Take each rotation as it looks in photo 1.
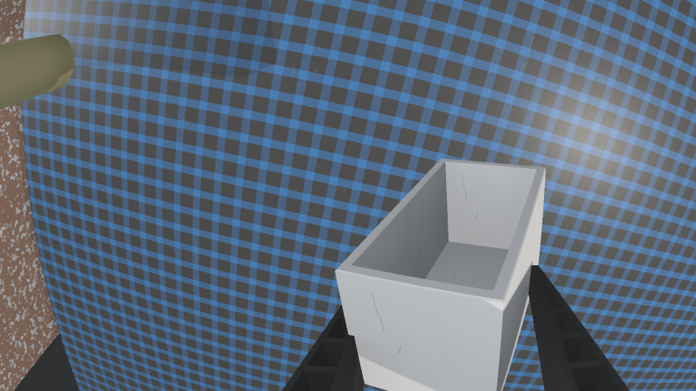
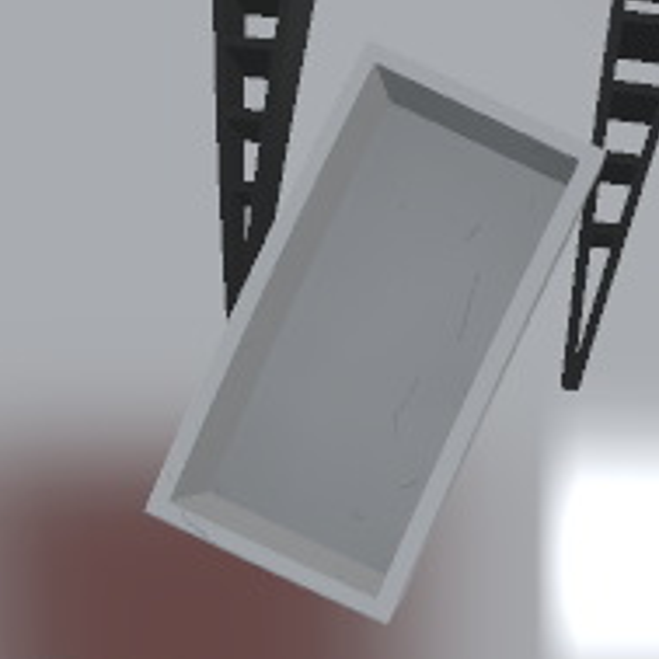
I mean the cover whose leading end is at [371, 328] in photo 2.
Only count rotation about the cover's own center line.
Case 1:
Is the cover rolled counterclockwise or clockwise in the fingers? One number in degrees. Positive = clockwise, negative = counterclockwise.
19
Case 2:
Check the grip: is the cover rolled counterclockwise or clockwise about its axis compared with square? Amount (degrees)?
clockwise, 19 degrees
